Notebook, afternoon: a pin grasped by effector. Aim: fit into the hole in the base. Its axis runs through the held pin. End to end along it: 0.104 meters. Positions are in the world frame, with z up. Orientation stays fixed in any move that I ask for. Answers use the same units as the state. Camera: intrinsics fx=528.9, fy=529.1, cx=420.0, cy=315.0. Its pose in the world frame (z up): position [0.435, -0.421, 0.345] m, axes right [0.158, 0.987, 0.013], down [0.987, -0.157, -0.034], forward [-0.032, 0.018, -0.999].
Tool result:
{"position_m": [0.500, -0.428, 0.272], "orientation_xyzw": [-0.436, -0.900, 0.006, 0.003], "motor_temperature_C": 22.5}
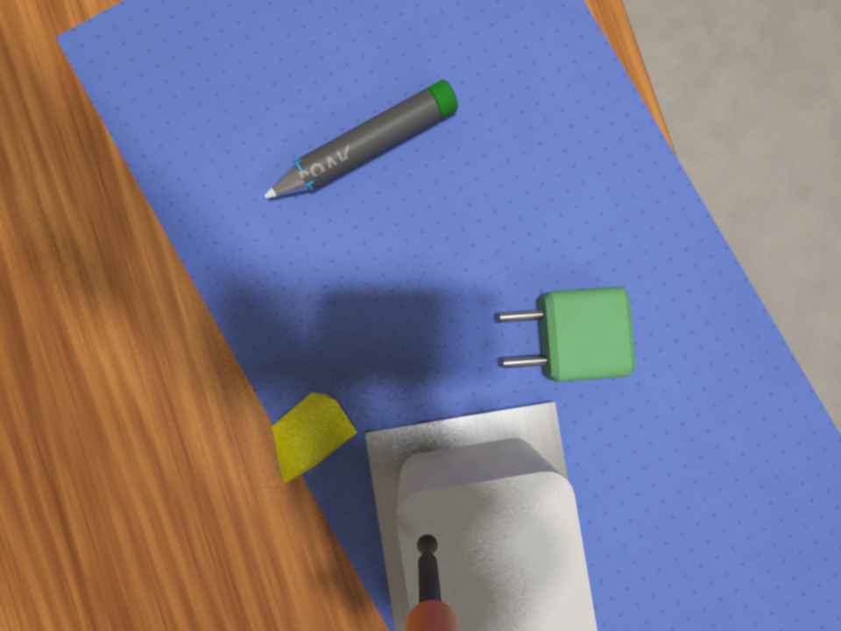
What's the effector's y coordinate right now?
-0.428 m
